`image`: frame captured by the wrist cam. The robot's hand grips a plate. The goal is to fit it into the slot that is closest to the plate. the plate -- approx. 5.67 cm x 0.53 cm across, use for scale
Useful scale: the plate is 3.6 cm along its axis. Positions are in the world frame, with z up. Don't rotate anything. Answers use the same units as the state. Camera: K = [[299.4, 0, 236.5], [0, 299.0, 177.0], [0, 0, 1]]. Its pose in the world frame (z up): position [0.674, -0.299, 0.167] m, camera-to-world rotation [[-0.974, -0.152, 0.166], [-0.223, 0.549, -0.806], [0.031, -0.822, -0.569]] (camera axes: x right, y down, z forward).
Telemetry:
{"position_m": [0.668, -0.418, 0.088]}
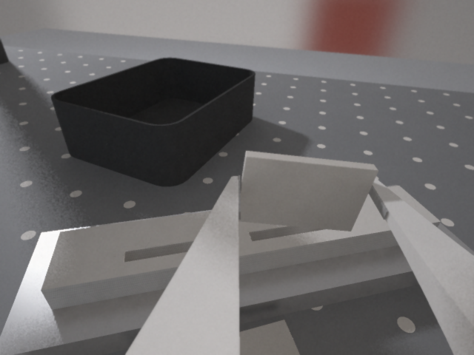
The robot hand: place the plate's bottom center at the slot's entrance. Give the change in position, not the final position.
[-0.004, -0.023, -0.025]
